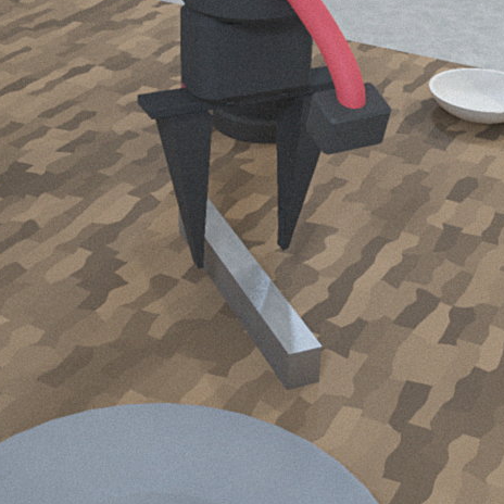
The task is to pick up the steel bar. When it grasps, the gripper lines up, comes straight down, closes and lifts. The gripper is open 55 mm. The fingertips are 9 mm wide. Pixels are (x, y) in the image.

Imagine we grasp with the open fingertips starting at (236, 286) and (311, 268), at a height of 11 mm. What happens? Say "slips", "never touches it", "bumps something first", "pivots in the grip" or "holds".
bumps something first
